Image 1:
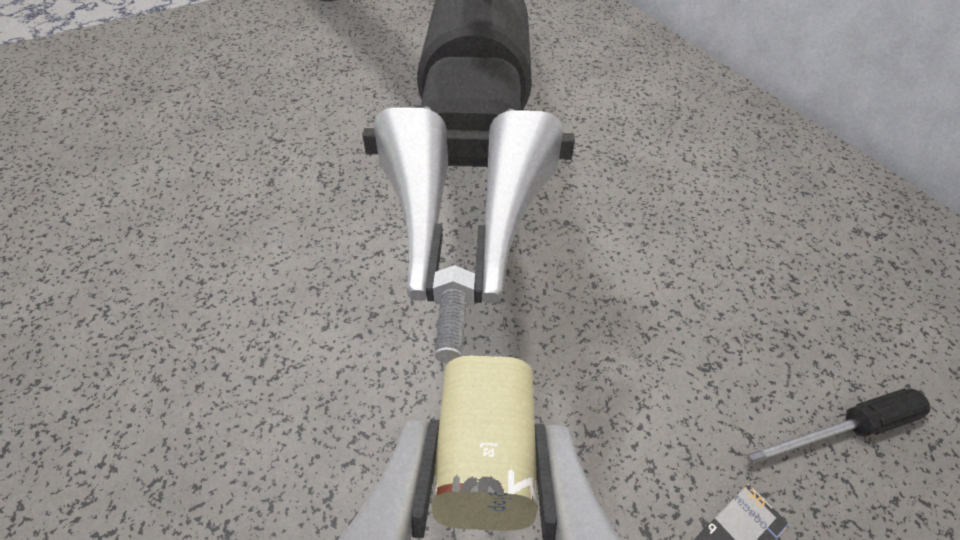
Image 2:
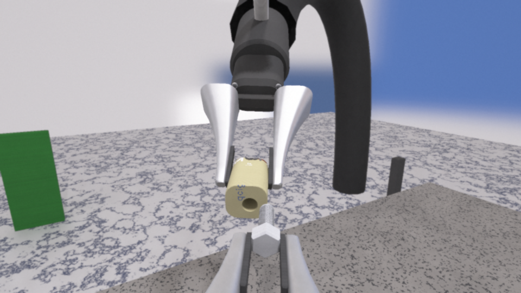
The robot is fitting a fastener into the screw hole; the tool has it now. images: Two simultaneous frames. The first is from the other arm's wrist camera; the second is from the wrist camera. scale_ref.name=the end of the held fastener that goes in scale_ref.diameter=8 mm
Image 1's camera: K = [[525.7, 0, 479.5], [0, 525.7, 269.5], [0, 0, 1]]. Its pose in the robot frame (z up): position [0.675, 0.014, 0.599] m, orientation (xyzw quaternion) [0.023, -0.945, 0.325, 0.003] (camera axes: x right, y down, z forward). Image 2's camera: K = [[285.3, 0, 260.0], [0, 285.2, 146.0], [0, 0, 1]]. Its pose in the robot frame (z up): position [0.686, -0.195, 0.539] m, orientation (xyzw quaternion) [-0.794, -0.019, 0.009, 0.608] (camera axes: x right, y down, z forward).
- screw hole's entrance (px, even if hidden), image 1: [481, 382]
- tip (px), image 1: [448, 356]
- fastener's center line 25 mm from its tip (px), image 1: [454, 288]
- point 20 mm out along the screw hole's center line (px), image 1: [483, 325]
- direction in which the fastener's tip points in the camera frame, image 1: [-0.04, 0.75, -0.66]
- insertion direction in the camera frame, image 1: [-0.04, 0.70, -0.71]
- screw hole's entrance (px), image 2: [249, 204]
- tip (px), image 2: [266, 210]
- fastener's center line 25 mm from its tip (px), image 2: [265, 239]
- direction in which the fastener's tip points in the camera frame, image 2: [0.04, -0.32, 0.95]
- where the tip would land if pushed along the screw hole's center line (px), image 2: [267, 202]
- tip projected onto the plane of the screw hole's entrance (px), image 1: [445, 377]

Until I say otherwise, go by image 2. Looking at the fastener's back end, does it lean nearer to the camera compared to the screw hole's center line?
yes

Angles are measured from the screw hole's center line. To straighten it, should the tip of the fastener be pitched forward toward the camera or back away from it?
The tip should be pitched forward toward the camera.

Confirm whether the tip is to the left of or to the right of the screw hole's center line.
right

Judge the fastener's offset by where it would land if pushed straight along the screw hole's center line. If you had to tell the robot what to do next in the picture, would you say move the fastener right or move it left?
I'd say move it left.

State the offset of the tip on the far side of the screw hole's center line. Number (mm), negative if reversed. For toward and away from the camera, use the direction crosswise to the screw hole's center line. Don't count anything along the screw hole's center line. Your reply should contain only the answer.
-2.3
